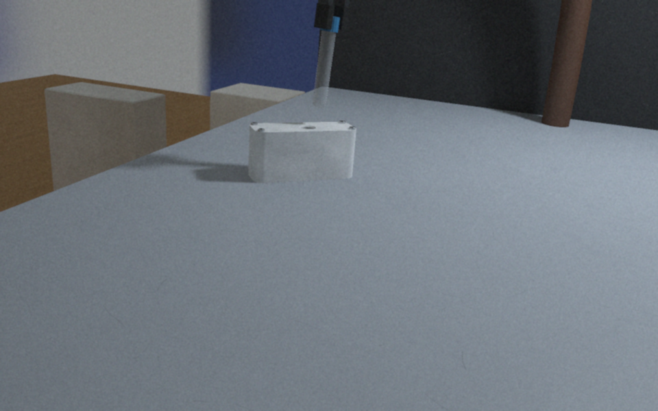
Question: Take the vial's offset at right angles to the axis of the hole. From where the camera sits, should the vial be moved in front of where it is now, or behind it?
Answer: in front
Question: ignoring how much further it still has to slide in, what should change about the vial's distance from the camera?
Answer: make it closer
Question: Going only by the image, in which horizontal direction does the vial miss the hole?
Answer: Rightward
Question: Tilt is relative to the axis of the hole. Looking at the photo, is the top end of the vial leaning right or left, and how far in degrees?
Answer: Right, 4°
